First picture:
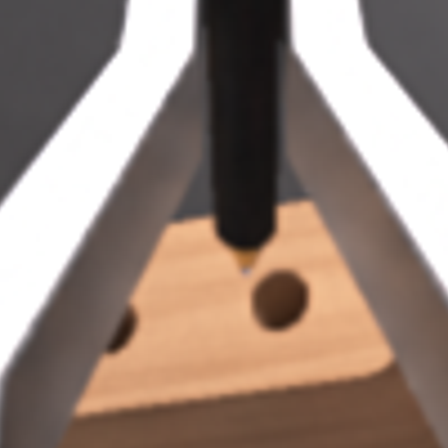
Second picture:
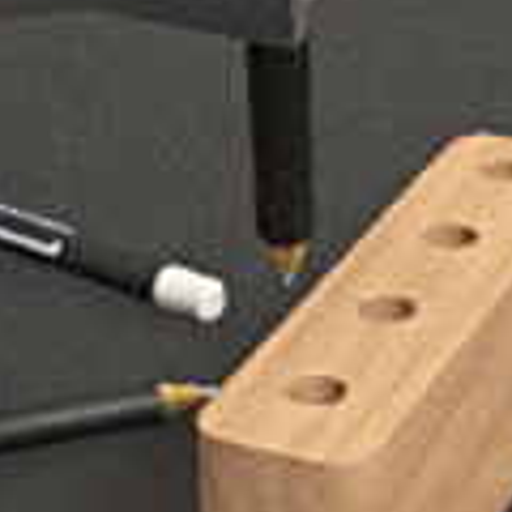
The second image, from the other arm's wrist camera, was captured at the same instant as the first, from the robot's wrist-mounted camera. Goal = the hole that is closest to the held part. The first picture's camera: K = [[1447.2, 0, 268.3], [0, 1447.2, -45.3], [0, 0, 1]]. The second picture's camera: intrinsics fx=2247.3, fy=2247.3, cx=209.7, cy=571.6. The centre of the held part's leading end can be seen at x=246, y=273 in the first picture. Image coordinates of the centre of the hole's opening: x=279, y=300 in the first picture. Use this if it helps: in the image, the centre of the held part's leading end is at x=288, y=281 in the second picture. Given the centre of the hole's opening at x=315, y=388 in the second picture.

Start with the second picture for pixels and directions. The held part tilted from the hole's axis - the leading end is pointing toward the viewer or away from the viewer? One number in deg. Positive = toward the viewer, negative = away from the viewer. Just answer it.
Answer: -21
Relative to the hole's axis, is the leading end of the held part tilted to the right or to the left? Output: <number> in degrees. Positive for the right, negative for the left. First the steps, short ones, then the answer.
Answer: Leading end at x=288, y=281
30 mm back along its center line: x=280, y=107
If it were straight, that would be at x=286, y=52
The difference has a component of 5.6 px to the left
At about 8.71 px/mm, that's 5.6 / 8.71 = 0.6 mm
Its tail end leans asin(0.6 / 30) = 1° that way, so its leading end points to the right
Answer: 1
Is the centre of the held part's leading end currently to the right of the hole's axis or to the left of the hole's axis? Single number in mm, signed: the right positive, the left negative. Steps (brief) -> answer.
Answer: Leading end at x=288, y=281, hole at x=315, y=388
Gap along the axis ≈ 15.5 mm
Pushed straight in, it lands at x=289, y=389
Its miss has a component of 26.1 px to the left
Scale that way ≈ 7.81 px/mm
Offset = 26.1 / 7.81 = 3.3 mm
Answer: -3.3
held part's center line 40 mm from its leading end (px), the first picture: x=243, y=50
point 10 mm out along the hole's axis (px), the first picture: x=251, y=269
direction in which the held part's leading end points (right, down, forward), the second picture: [0.06, 0.55, 0.83]
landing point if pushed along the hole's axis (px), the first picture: x=290, y=321
